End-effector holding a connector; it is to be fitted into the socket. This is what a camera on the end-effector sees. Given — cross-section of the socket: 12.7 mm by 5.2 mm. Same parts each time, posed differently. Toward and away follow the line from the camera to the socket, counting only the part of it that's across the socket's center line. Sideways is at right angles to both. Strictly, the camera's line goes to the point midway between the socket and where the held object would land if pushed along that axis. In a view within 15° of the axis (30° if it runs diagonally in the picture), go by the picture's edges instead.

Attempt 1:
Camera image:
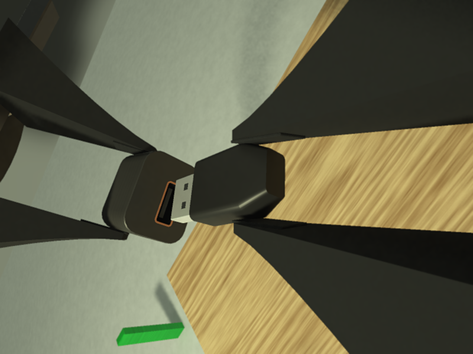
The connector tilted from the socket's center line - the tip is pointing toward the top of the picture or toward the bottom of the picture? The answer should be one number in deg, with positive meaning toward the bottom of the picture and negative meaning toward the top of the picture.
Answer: 11.8

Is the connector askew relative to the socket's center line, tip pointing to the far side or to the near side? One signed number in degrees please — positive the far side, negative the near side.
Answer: -3.0

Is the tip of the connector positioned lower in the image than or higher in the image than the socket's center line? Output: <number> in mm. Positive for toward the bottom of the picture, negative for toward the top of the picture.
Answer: -1

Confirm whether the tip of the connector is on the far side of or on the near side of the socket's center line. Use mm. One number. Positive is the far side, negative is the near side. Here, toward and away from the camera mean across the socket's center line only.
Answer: -2

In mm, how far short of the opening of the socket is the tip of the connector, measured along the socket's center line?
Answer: 10 mm

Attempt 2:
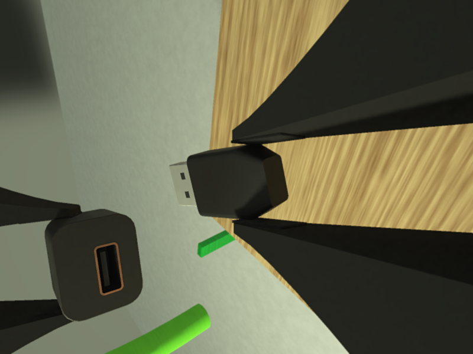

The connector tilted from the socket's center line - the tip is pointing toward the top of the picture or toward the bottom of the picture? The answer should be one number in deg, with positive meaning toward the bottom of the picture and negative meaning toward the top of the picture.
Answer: 4.9

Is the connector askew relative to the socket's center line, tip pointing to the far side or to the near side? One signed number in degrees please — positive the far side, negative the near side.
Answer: -7.7

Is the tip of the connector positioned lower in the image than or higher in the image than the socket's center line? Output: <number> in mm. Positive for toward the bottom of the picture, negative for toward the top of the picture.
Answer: -28

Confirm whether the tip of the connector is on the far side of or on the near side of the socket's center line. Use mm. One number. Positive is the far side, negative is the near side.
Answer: 8

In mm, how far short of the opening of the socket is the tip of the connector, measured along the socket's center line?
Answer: 7 mm

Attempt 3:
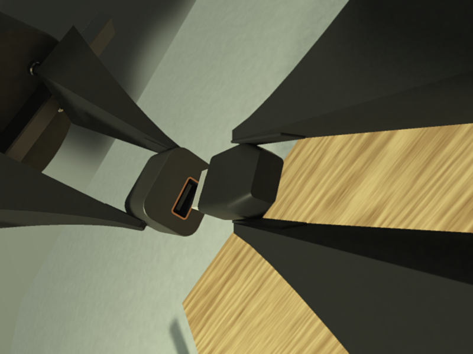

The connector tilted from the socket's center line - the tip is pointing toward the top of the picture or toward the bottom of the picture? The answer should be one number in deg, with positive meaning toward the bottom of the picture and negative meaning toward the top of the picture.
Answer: 3.5

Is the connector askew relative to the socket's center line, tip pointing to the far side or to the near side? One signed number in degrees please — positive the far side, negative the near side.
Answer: 8.0

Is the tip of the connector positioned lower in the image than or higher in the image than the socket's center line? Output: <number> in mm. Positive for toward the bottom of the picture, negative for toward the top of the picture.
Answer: -2

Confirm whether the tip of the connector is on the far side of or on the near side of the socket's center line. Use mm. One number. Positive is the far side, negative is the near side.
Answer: 0

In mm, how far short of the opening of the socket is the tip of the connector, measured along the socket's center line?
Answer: 12 mm

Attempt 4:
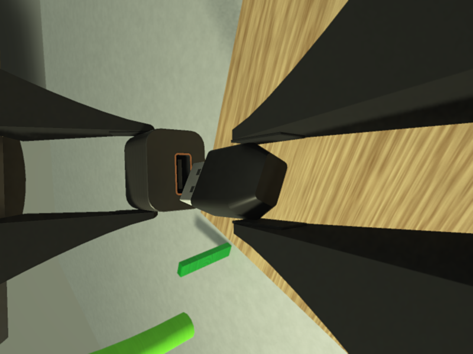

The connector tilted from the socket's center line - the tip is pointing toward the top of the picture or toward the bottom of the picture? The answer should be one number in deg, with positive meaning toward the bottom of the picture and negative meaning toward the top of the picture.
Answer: 0.9

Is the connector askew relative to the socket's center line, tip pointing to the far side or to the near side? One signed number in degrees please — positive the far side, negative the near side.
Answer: 3.4

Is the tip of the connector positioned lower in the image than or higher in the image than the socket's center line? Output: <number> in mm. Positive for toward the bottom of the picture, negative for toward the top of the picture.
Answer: 3

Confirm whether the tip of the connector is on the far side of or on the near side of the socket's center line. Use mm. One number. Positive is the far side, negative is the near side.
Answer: -3

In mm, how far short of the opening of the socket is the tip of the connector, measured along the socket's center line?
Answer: 10 mm

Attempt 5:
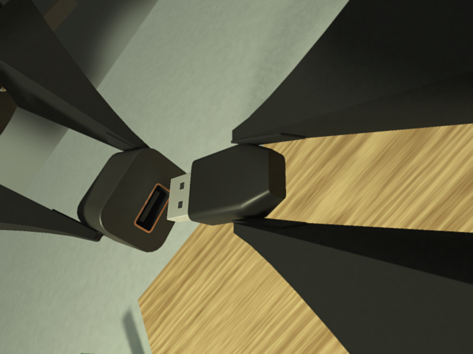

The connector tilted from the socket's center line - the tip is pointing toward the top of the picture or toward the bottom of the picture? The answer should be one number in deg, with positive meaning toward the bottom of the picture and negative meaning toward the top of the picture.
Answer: 12.6

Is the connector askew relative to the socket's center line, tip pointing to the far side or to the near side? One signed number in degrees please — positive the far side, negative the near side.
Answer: -4.4

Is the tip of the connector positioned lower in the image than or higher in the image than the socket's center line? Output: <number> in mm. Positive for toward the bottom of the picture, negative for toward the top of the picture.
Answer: -3

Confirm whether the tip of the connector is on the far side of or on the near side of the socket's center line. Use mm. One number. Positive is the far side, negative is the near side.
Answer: 4

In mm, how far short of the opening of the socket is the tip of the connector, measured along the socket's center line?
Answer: 5 mm

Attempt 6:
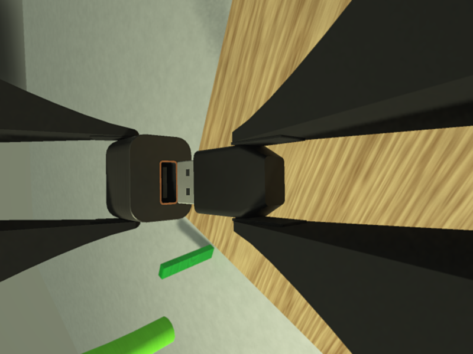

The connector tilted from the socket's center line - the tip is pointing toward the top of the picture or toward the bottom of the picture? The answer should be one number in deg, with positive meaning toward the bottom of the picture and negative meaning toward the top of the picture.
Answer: 0.0

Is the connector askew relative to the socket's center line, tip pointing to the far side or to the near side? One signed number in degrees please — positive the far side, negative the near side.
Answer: 0.0

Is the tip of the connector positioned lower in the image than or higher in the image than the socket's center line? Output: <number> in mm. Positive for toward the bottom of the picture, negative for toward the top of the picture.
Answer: 0

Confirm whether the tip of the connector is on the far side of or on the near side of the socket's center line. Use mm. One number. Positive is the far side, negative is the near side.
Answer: 0

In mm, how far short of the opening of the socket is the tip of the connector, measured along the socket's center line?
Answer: 9 mm

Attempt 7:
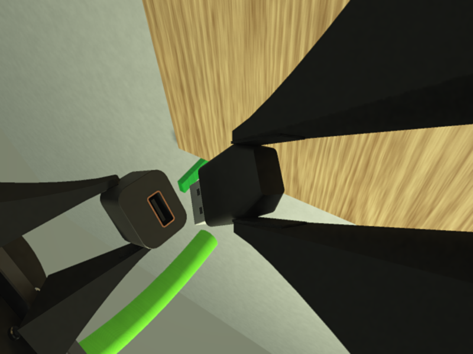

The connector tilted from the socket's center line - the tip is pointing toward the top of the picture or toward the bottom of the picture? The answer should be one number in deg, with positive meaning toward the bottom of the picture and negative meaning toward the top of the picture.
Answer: 13.0

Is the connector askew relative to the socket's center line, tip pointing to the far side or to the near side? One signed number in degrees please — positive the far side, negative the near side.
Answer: 11.5

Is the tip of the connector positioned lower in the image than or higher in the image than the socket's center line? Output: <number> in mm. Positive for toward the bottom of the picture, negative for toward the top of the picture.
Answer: -3

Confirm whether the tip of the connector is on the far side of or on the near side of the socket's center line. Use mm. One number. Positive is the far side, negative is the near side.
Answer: -5

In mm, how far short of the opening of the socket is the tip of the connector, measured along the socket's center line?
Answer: 31 mm

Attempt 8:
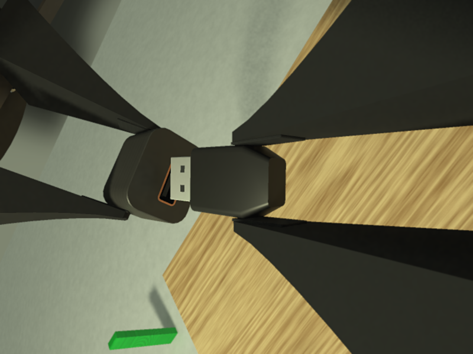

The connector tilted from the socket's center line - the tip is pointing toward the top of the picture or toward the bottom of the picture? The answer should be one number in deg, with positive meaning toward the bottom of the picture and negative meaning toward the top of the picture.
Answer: -2.6

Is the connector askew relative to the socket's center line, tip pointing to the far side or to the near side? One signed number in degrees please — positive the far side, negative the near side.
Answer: -5.1

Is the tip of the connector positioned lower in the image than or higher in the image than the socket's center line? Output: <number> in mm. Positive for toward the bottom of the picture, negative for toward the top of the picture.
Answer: -1

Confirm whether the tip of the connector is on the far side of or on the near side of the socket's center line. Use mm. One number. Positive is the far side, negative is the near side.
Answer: -3

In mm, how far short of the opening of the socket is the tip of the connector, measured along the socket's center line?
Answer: 6 mm
